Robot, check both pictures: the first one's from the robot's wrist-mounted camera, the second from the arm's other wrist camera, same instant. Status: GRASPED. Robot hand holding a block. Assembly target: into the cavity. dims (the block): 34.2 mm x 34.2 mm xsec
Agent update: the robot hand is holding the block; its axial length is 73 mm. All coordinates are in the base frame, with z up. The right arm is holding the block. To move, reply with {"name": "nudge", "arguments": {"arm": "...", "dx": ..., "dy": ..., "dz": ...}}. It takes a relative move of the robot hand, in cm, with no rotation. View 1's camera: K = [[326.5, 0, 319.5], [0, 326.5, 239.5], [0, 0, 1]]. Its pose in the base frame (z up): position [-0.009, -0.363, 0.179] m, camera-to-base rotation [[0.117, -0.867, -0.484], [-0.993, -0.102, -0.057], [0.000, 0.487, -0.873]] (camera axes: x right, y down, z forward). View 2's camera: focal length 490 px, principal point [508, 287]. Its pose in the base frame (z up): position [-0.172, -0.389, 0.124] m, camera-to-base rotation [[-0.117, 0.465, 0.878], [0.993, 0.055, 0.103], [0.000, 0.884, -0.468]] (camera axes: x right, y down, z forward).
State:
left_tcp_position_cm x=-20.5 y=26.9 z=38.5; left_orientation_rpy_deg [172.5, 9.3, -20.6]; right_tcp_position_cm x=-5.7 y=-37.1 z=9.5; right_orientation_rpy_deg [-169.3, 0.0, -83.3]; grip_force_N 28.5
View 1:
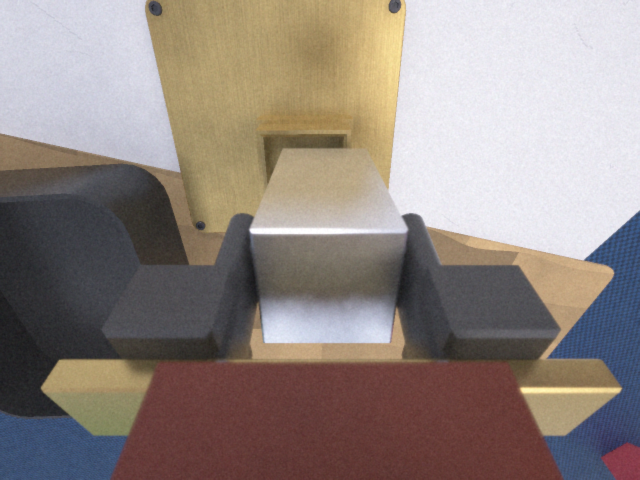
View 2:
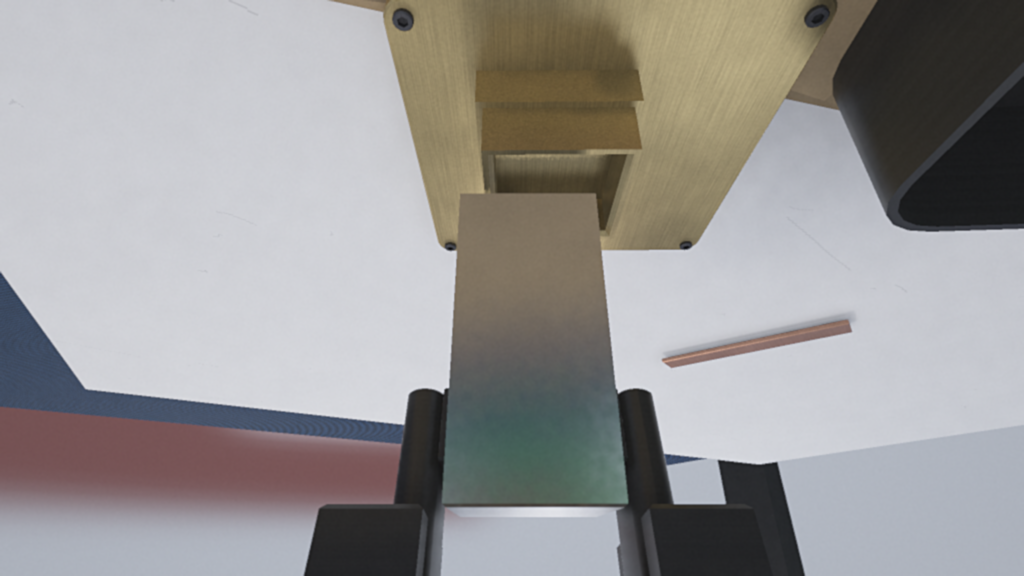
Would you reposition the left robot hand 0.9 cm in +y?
{"name": "nudge", "arguments": {"arm": "left", "dx": 0.0, "dy": 0.9, "dz": 0.0}}
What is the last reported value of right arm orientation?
[-169.3, 0.0, -83.3]
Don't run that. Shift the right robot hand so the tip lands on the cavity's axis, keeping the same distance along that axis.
{"name": "nudge", "arguments": {"arm": "right", "dx": 0.0, "dy": 0.9, "dz": 0.0}}
